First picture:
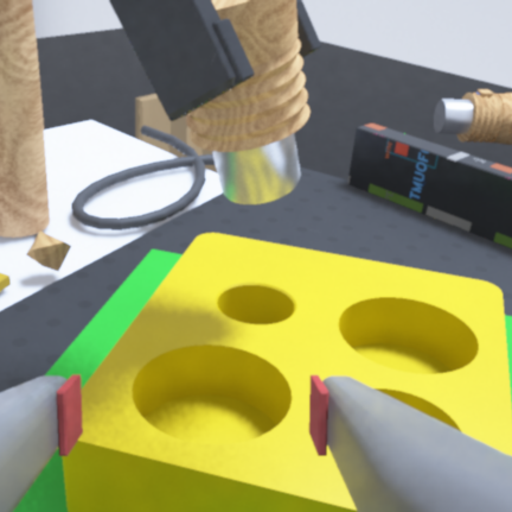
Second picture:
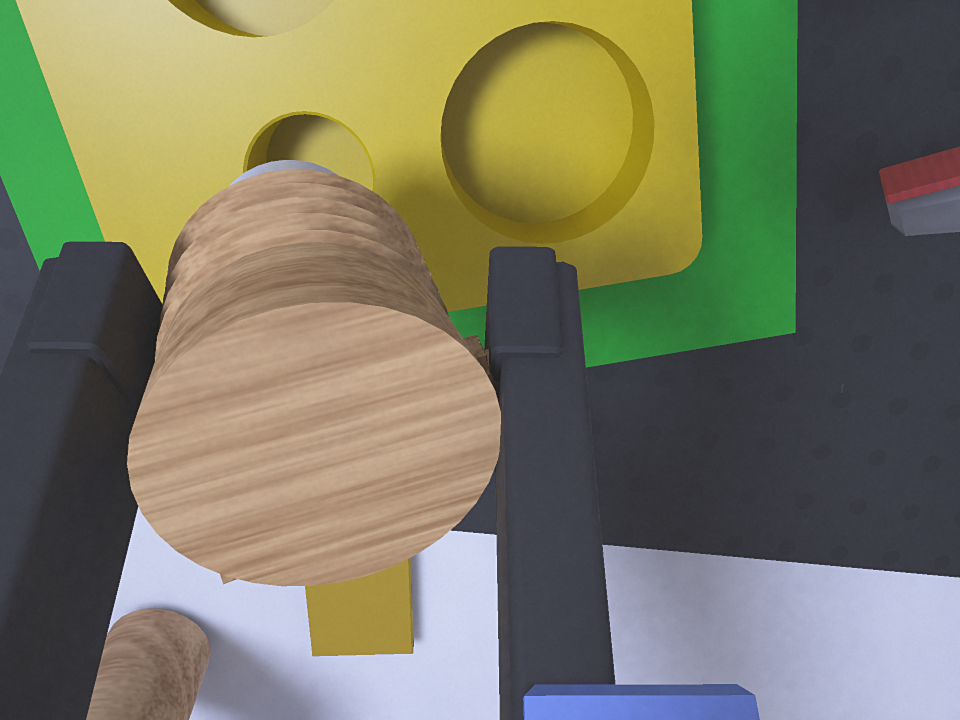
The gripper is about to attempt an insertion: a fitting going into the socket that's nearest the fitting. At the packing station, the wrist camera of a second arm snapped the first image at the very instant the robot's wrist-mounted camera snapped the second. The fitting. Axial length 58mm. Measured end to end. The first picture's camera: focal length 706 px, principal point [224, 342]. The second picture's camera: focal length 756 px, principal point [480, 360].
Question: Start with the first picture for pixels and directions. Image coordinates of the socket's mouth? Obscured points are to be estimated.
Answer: [256, 302]
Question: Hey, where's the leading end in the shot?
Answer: [261, 183]
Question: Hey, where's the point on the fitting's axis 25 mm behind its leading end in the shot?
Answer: [246, 107]
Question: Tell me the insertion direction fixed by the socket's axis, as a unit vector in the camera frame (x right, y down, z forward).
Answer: [-0.06, 0.83, 0.56]
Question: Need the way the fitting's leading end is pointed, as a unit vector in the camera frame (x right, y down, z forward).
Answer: [0.21, 0.74, 0.64]
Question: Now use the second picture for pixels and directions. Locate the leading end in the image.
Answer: [292, 231]
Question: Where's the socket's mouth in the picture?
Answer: [309, 180]
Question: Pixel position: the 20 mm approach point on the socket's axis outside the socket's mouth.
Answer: [293, 198]
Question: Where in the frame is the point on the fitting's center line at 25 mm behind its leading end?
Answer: [303, 305]
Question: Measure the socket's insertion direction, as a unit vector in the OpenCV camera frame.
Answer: [-0.04, -0.40, 0.92]
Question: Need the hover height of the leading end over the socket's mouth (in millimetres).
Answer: 45.7
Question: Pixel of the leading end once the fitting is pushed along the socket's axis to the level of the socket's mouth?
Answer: [330, 181]
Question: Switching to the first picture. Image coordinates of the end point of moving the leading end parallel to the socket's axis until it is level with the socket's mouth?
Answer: [250, 308]
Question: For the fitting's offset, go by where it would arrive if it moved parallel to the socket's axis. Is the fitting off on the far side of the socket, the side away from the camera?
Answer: No
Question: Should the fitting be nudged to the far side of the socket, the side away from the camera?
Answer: Yes
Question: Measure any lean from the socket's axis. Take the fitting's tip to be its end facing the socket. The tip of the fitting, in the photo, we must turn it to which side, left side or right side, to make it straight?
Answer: left
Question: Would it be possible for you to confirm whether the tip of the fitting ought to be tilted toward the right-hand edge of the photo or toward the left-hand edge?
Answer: It ought to be tilted toward the left-hand edge.
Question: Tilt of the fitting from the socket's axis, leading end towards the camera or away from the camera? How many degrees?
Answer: 8° away
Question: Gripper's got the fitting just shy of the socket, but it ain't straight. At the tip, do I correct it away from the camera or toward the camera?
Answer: Toward
